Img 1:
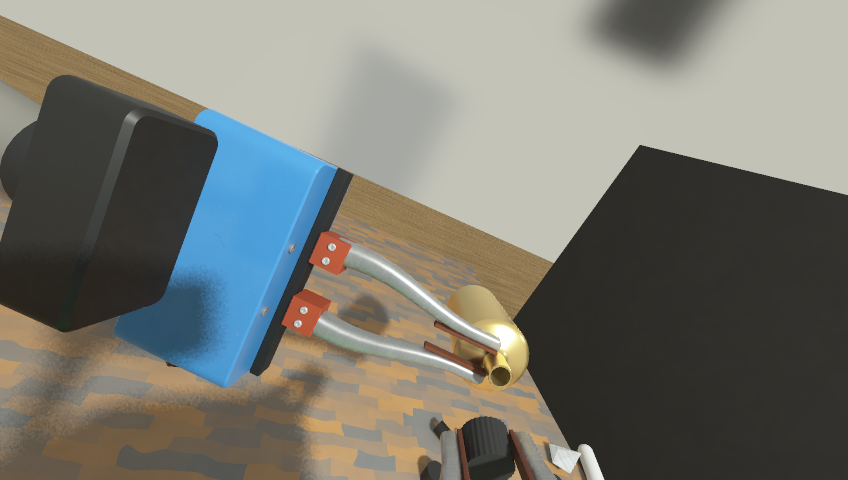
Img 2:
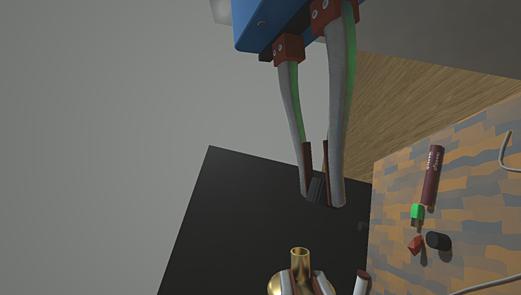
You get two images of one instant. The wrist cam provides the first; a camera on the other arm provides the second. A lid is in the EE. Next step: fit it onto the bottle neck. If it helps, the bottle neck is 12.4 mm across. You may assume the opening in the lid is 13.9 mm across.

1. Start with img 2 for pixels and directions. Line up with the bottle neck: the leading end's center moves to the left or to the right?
Left
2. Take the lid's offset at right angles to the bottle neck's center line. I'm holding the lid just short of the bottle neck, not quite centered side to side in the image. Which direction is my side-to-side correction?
Leftward.
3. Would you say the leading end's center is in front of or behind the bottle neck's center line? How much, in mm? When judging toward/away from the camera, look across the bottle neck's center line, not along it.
7.0 mm in front
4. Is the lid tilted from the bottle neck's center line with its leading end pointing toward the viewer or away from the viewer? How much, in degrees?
13° toward
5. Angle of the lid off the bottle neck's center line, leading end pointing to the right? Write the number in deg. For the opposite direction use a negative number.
-16
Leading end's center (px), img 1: x=483, y=431
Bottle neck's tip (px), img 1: x=500, y=376
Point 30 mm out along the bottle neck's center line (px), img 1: x=515, y=412
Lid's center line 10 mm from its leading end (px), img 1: x=487, y=456
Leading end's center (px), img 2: x=321, y=205
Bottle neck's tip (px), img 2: x=300, y=251
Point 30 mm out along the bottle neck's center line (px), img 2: x=299, y=205
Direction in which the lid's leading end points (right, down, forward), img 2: [-0.31, 0.93, -0.17]
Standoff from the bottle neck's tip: 32.7 mm
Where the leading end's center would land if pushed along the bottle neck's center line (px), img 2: x=321, y=258
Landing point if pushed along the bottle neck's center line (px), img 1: x=473, y=388
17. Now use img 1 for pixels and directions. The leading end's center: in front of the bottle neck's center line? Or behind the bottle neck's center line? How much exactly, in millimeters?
1.8 mm behind
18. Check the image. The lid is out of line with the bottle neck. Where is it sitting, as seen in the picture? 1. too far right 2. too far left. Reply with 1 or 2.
2
